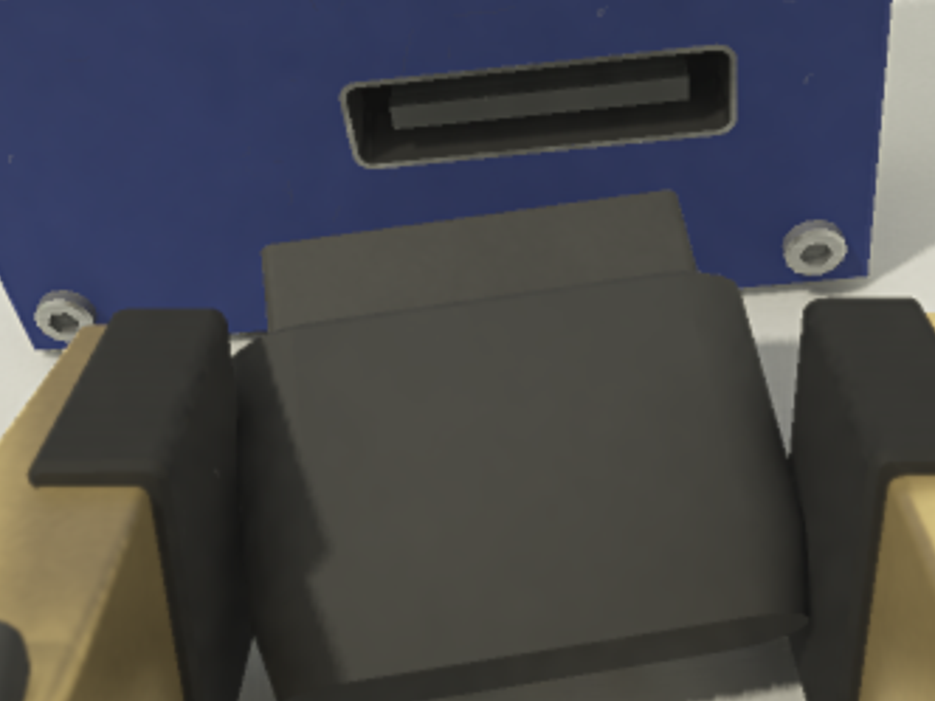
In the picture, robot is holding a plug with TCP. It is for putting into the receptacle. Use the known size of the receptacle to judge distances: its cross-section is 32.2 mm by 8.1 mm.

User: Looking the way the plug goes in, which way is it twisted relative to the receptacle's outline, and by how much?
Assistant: Clockwise, 6°
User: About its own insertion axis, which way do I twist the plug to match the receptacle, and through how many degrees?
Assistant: Counterclockwise, through 6 degrees.
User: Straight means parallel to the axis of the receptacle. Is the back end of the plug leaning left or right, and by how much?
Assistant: Right, 9°
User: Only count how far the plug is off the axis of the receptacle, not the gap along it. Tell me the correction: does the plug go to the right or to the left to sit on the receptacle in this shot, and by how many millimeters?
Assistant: To the right, 6 millimeters
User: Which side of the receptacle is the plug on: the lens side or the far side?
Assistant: the far side
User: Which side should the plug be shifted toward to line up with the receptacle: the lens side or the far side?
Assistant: the lens side
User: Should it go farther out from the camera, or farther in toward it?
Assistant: Farther in toward the camera, 2 mm.
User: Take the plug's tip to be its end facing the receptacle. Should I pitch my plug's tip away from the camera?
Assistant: Yes.
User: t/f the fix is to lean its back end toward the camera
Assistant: true
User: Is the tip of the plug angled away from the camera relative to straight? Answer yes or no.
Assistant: no
